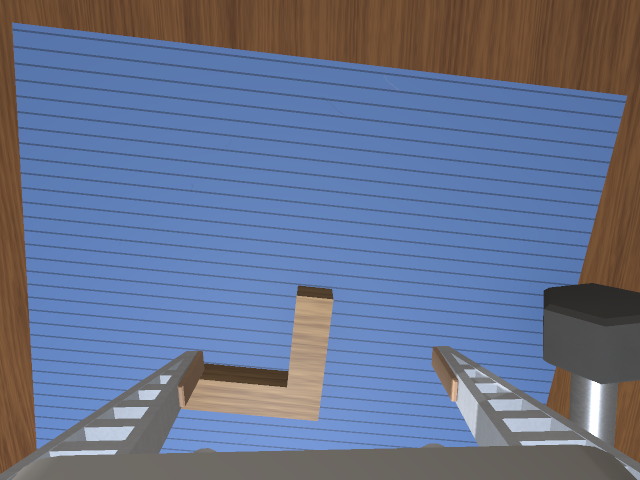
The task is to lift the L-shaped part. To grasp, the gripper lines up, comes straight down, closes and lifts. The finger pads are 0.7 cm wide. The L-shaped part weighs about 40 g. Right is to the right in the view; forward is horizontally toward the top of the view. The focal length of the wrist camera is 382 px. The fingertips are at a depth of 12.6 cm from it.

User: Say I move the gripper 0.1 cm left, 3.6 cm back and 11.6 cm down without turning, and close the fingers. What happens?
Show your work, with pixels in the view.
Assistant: Open fingertips: (256, 316) and (372, 314)
Their height above the table: 0.9 cm
Way in: clear.
The fingers overlap it by 1.0 cm from their tips.
Width at the pads: 2.3 cm
Once gripped, the pads press on it about 10° from head-on.
Weight: about 40 g
Center of mass: (275, 369), 4.5 cm horizontally from the middle of where it's gripped
The pads can hold that.
Answer: It's held firmly, and lifts cleanly.

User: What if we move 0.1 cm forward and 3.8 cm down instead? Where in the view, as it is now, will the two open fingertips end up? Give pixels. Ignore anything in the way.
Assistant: (229, 310) and (405, 307)

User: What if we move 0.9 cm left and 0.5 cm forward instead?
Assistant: (175, 347) and (405, 343)

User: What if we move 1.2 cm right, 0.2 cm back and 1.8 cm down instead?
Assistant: (250, 341) and (449, 337)

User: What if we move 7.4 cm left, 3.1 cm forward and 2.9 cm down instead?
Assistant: (25, 249) and (222, 245)
